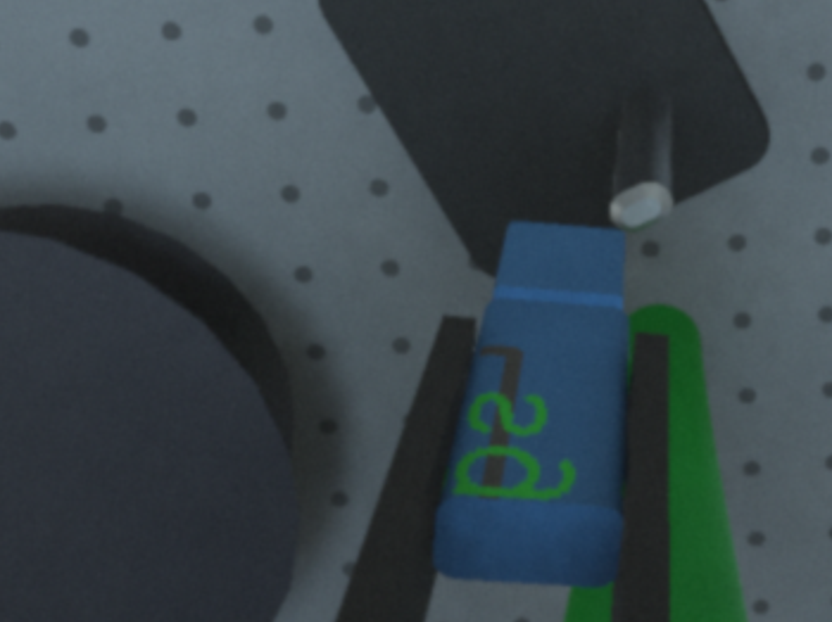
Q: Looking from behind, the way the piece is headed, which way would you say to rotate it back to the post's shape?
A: Counterclockwise.

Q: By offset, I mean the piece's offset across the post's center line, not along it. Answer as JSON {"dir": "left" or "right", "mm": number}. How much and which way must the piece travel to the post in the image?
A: {"dir": "right", "mm": 9}

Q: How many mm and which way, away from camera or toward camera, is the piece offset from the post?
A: 4 mm toward the camera.

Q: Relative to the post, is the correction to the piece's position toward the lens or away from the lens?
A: Away from the lens

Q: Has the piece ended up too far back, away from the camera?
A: No

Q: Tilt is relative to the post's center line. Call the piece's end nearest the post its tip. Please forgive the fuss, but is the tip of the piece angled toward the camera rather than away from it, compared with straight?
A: Yes
